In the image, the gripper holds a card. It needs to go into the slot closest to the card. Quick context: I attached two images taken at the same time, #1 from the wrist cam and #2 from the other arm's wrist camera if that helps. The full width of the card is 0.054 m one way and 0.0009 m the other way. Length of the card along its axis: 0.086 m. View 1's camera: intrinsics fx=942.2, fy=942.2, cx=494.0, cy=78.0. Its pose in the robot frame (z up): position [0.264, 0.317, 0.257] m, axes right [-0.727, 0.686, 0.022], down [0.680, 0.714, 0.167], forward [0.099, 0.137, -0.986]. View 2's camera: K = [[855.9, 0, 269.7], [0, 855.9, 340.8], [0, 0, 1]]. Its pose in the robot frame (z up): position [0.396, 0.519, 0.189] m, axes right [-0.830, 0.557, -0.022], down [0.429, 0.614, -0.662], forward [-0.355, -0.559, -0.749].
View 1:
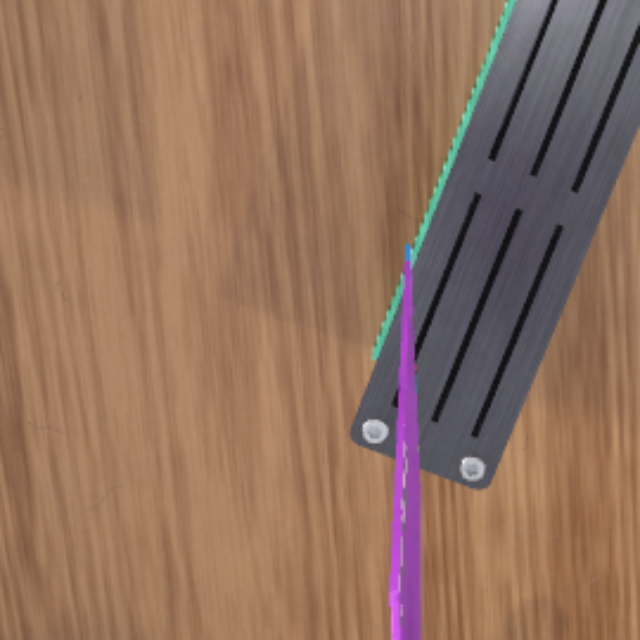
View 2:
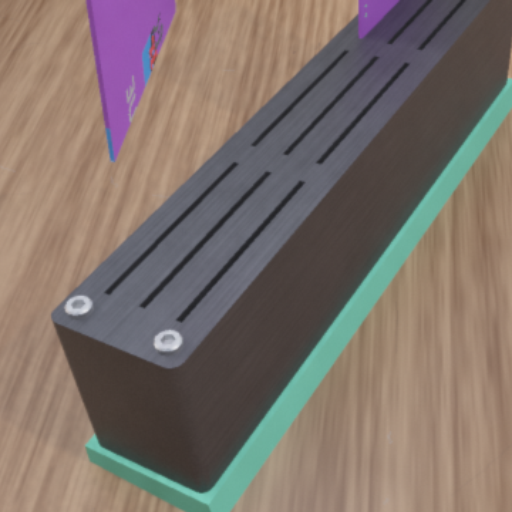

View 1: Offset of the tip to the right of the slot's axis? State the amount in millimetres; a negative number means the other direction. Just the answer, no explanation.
0.0

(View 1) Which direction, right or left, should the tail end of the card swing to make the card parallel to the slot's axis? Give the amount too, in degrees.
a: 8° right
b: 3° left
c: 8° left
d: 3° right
c

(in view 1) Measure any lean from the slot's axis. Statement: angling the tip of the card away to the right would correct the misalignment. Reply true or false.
true

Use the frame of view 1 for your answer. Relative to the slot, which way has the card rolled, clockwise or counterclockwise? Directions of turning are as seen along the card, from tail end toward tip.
counterclockwise

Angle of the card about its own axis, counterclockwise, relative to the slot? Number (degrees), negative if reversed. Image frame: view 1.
22

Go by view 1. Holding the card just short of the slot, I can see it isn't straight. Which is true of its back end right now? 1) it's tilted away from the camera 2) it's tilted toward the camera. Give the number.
1

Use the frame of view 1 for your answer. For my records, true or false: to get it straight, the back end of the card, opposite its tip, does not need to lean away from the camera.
True
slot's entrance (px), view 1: (435, 302)
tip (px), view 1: (413, 379)
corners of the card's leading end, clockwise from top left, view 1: (405, 251), (410, 251), (420, 500), (416, 500)
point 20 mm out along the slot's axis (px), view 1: (425, 338)
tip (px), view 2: (146, 80)
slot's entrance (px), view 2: (176, 223)
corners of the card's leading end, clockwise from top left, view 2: (170, 14), (174, 15), (117, 158), (112, 157)
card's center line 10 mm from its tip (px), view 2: (141, 36)
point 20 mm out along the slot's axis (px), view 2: (161, 153)
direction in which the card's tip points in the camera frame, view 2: [-0.02, 0.63, 0.78]
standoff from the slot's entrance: 38.2 mm
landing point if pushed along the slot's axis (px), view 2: (175, 223)
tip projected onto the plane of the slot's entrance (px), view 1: (435, 302)
